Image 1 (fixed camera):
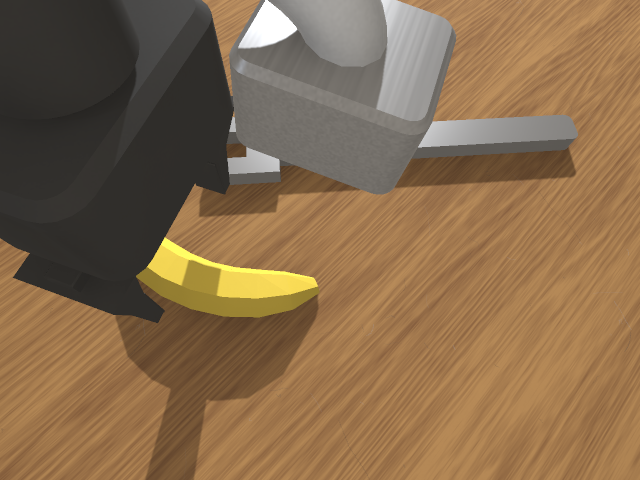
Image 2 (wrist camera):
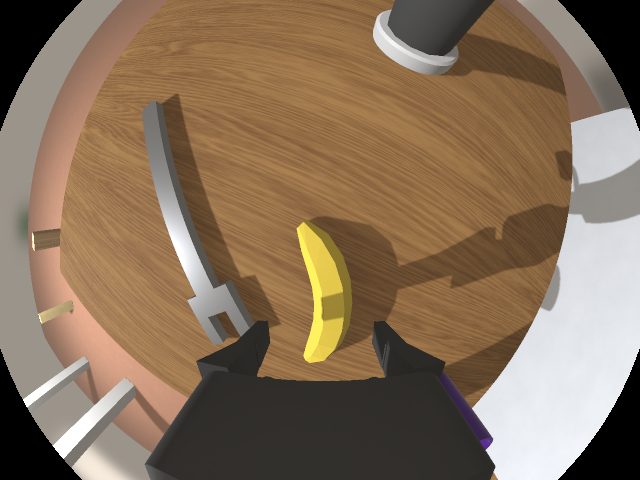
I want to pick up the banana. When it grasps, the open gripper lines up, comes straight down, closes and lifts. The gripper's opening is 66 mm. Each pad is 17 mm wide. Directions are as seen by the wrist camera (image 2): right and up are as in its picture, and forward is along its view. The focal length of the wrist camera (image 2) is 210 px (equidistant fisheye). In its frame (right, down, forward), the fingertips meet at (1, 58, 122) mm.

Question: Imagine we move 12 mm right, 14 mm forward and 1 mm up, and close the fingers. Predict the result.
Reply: The fingers miss it, and close on air.

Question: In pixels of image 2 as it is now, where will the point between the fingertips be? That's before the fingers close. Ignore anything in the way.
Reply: (338, 323)

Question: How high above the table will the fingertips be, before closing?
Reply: 28 mm

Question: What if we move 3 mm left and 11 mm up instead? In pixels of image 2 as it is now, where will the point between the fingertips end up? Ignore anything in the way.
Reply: (316, 317)

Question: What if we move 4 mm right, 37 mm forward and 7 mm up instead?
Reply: (325, 305)
